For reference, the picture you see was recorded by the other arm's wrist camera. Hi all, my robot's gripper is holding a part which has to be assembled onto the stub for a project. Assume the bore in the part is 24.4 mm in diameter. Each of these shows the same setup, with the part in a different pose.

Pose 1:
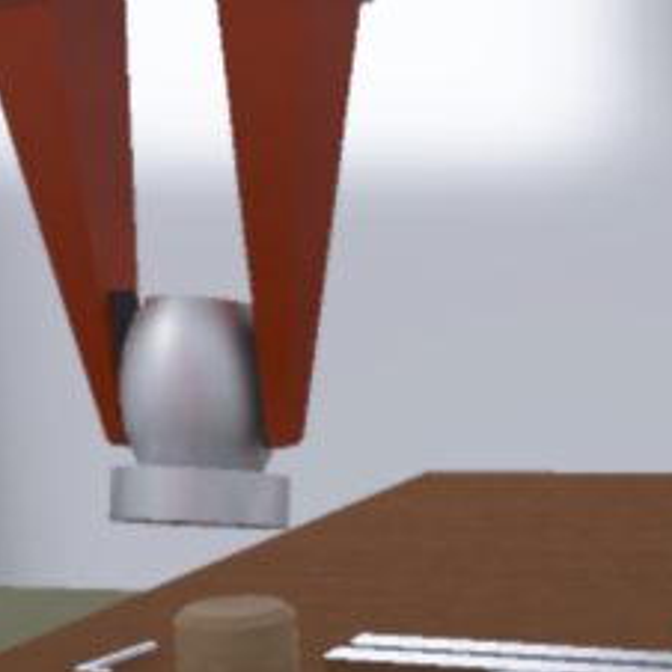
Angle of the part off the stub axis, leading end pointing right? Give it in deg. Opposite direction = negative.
-6
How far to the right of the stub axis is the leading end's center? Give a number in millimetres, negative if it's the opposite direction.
-5
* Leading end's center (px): [200, 525]
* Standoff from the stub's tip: 17 mm

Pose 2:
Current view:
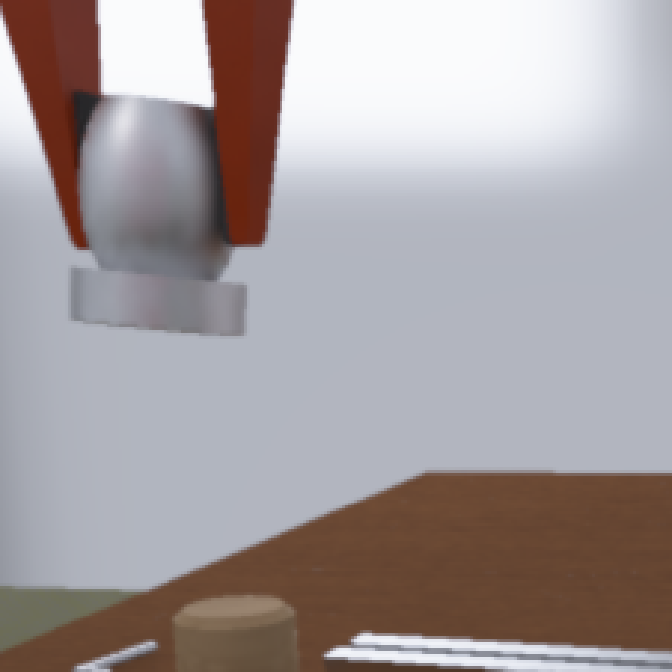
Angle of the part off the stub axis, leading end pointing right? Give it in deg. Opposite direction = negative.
-7
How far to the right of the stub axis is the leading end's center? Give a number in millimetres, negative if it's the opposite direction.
-10
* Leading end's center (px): [158, 327]
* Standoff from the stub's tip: 53 mm

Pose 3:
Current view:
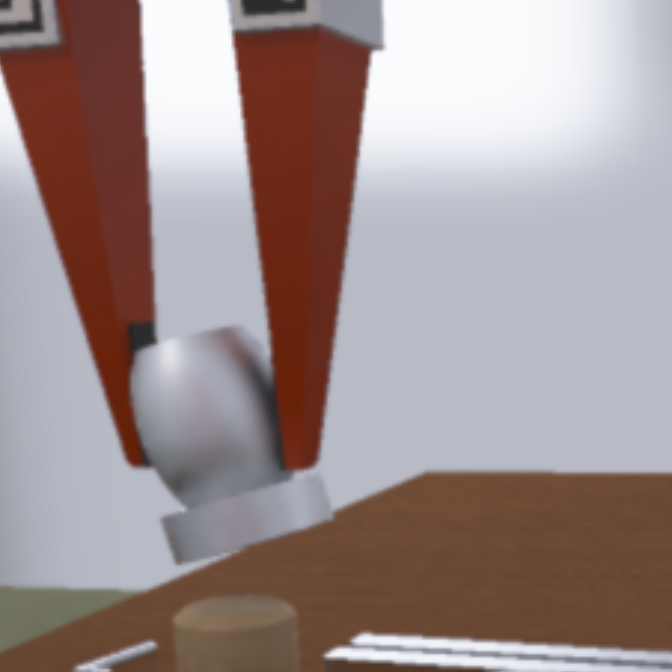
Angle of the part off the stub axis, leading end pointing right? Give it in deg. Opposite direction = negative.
13
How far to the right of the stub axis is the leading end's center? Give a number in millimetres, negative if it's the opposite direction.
5
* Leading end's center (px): [255, 541]
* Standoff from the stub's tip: 11 mm

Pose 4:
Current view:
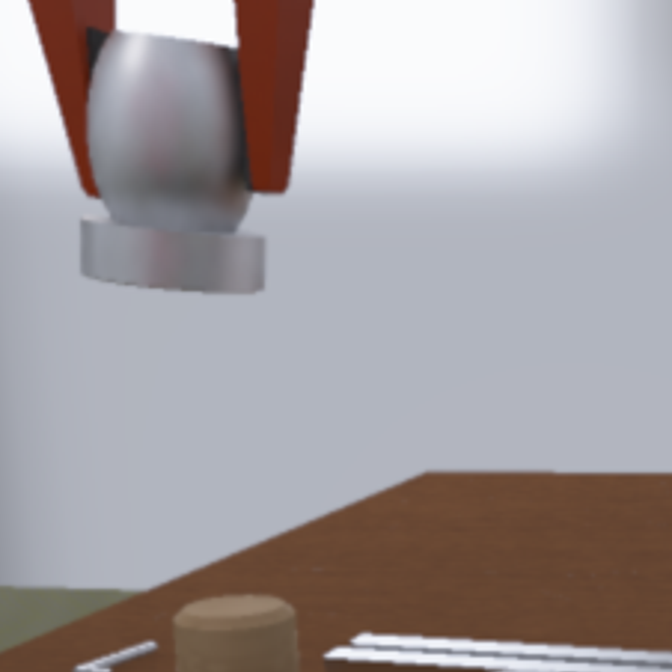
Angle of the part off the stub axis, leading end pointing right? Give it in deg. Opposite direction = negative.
-6
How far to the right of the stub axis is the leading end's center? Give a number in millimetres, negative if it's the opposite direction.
-6
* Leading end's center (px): [174, 281]
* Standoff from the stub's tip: 61 mm

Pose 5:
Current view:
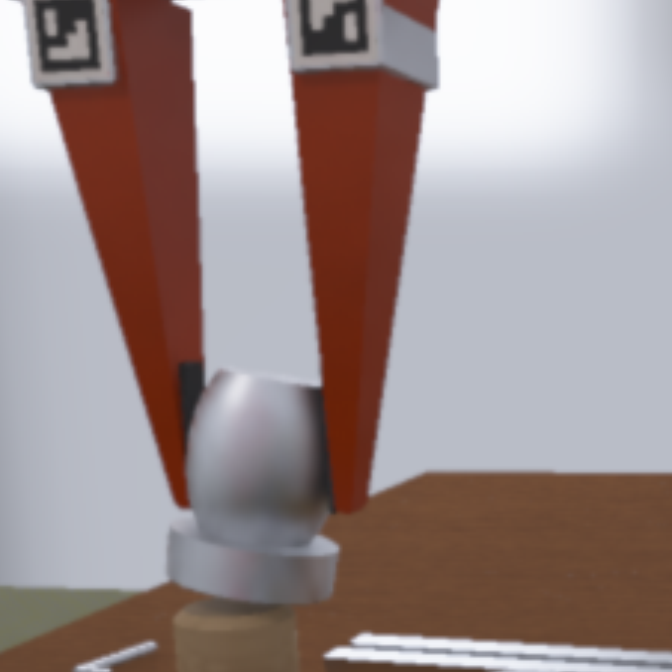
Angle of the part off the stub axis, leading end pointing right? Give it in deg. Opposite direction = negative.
-11
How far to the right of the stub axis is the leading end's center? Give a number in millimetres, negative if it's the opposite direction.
3
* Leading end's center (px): [249, 583]
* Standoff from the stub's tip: 3 mm

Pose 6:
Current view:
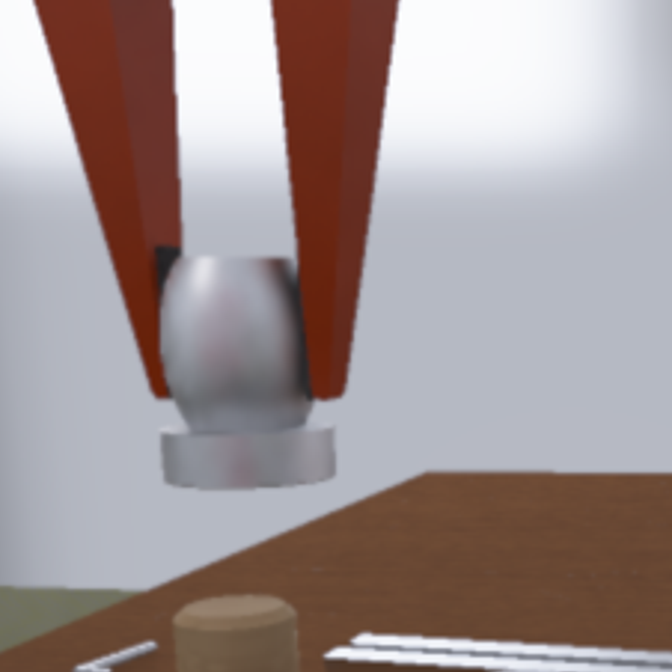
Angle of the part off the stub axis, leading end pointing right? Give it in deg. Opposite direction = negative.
0
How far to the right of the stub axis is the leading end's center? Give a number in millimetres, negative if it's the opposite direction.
5
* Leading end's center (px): [251, 478]
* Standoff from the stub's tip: 24 mm

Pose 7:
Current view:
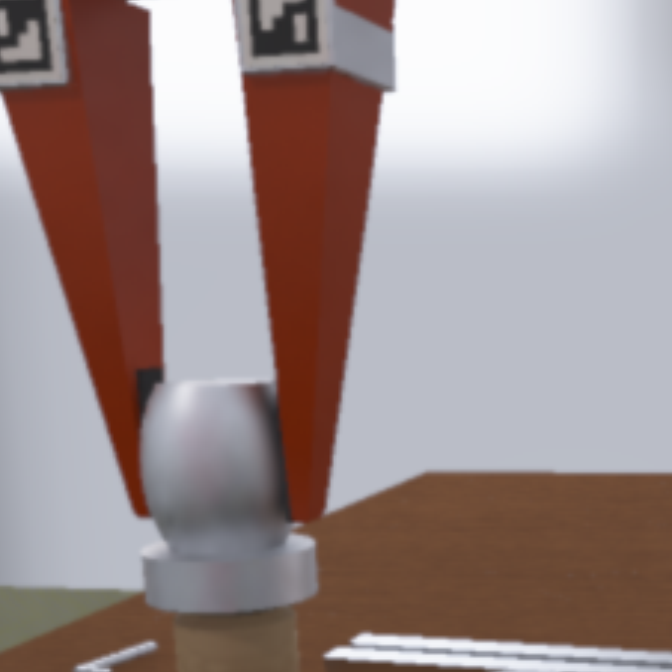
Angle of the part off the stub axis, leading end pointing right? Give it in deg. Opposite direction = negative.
0
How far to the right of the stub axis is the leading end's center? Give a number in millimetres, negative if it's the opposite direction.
0
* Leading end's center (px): [233, 595]
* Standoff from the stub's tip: 2 mm

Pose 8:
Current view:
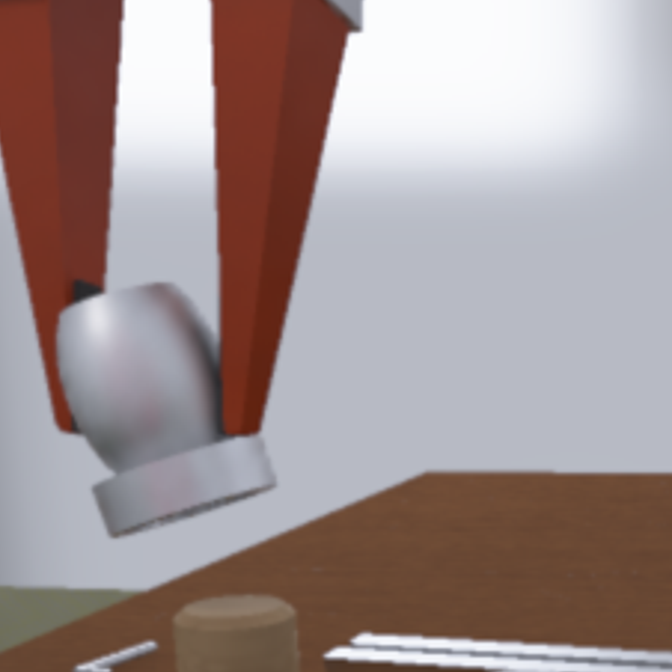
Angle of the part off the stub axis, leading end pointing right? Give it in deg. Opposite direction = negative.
15
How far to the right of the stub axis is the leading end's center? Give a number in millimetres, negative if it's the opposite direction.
-6
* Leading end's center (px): [195, 512]
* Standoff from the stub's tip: 19 mm
